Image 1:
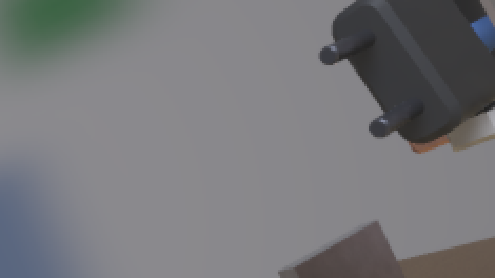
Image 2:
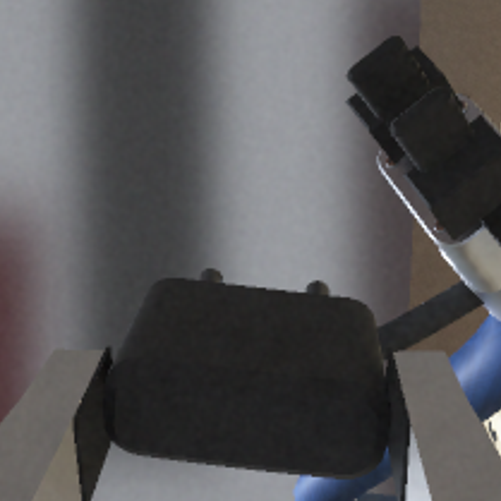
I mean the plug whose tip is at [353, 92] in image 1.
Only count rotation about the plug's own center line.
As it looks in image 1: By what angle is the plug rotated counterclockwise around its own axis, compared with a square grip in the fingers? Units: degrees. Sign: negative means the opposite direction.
7
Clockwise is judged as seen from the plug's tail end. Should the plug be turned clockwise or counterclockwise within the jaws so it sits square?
Counterclockwise
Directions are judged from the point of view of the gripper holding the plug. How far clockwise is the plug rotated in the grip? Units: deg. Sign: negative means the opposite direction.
7
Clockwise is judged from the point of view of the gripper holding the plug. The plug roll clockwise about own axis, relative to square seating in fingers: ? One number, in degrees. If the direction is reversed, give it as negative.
7
